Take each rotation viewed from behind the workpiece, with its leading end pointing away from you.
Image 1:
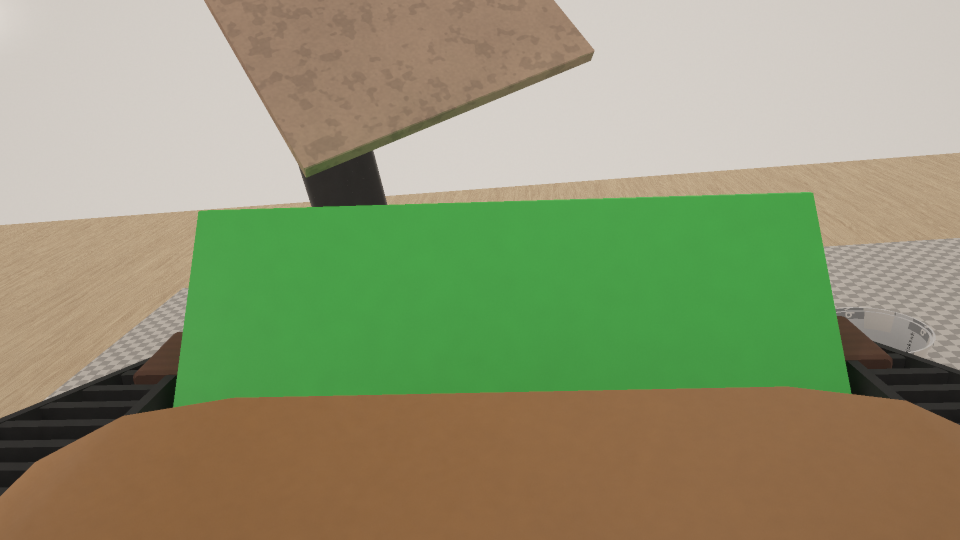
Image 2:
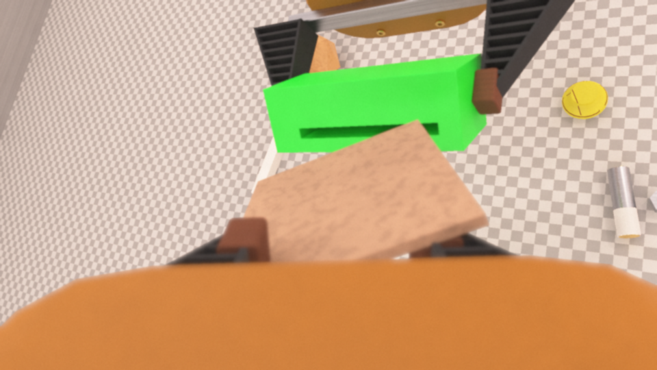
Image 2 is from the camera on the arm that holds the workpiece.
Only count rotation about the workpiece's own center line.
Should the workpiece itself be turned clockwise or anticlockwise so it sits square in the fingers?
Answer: clockwise
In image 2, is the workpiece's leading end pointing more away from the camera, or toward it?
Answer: away
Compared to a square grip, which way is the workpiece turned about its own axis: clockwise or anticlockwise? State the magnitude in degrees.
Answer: anticlockwise, 20°
